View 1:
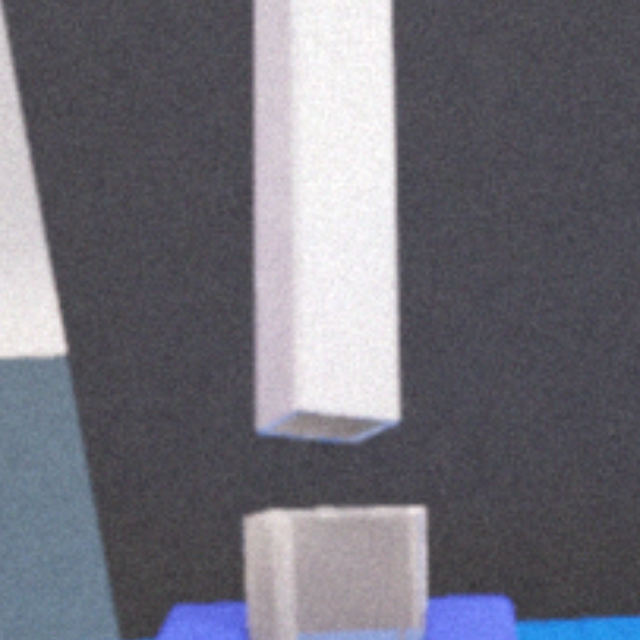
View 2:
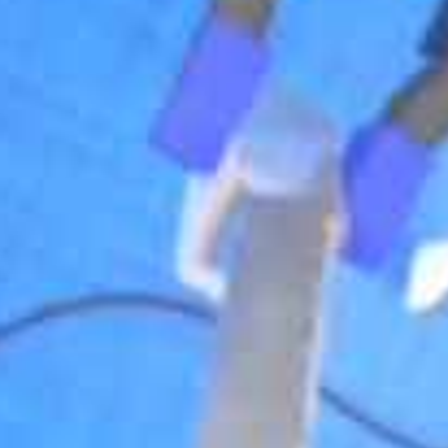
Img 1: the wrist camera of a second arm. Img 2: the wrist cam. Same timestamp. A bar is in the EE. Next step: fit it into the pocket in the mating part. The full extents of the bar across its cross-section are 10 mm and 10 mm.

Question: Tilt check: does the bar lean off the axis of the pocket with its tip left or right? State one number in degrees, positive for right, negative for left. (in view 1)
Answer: -1.2

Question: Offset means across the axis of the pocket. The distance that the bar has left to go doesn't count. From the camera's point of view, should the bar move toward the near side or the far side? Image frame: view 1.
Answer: Toward the far side.

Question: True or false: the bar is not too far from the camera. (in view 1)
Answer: True

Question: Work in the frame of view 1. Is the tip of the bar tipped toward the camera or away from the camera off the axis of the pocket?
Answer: toward

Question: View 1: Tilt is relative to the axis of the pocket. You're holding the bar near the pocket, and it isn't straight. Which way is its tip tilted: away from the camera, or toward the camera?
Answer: toward

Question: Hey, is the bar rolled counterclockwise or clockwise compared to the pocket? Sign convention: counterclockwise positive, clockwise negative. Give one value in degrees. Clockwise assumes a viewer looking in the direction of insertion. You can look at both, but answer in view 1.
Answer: 31.5

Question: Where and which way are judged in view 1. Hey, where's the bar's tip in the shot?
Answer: (327, 426)

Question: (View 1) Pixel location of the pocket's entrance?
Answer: (340, 512)

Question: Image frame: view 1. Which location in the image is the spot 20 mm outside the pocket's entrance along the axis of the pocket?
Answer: (332, 302)

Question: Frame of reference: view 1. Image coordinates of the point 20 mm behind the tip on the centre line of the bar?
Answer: (324, 214)

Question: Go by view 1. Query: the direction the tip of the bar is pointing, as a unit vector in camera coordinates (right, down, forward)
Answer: [0.03, 0.99, -0.12]

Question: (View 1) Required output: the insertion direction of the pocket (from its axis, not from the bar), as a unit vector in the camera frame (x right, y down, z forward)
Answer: [0.03, 1.00, 0.07]

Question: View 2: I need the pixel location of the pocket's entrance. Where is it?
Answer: (260, 252)

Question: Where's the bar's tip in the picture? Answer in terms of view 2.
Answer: (288, 234)

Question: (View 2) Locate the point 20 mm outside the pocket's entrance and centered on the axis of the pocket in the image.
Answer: (258, 322)

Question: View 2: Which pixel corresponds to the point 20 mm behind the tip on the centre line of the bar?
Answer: (271, 336)

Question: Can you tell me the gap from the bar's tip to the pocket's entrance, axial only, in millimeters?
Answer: 8 mm

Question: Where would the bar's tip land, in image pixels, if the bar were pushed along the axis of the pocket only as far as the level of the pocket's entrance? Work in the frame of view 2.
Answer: (287, 209)

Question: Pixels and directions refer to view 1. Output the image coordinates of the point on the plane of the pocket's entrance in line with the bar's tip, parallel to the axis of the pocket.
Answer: (330, 515)

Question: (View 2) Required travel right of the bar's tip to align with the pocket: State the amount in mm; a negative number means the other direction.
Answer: -3
